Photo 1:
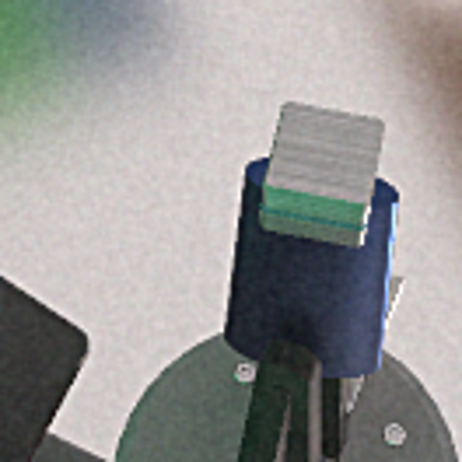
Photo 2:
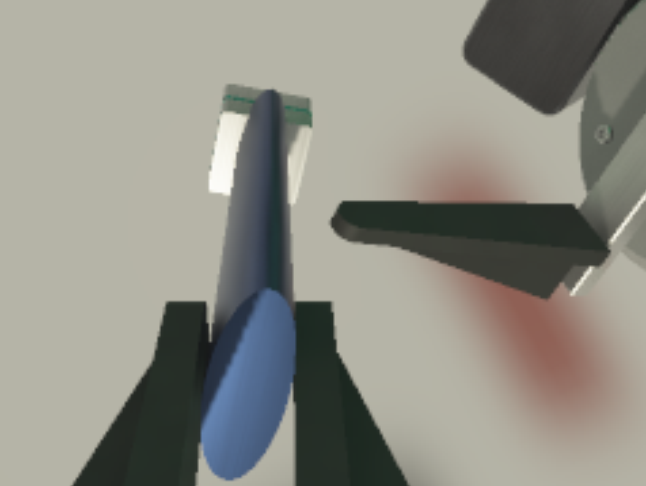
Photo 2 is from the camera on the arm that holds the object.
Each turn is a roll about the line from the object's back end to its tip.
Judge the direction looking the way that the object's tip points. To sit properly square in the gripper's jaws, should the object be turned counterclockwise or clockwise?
Counterclockwise
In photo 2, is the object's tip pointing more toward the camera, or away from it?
Away
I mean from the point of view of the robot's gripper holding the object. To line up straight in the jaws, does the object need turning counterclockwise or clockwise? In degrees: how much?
11° counterclockwise
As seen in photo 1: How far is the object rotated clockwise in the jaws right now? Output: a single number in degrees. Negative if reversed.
-11
